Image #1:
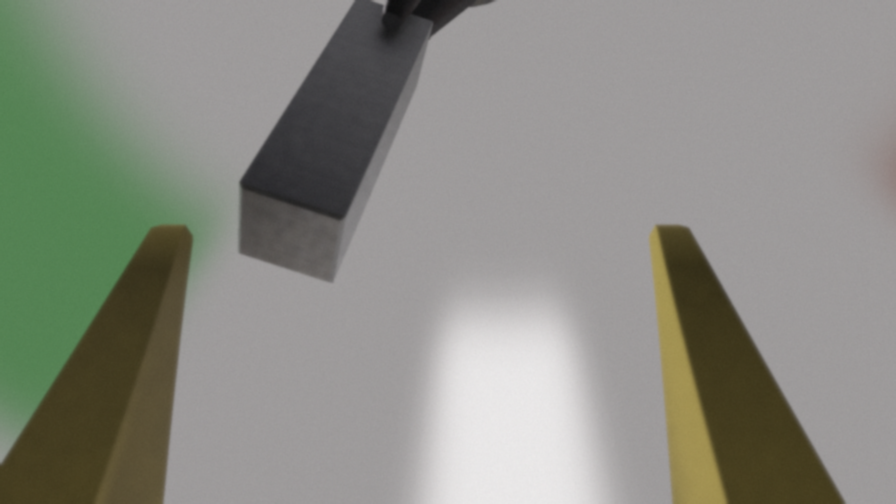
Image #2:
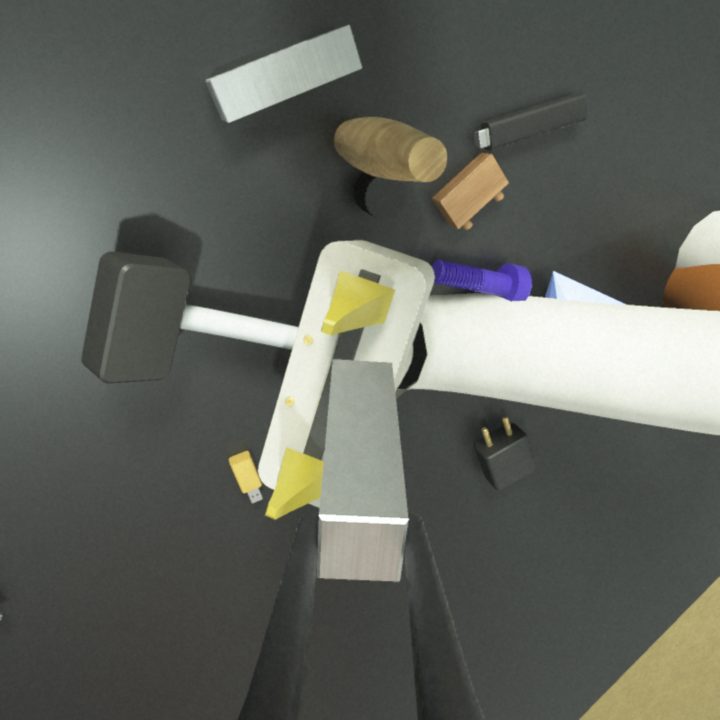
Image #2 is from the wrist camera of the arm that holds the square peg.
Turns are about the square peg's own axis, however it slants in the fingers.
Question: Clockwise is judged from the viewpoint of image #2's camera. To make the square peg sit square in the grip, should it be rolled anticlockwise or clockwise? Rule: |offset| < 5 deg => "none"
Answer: none
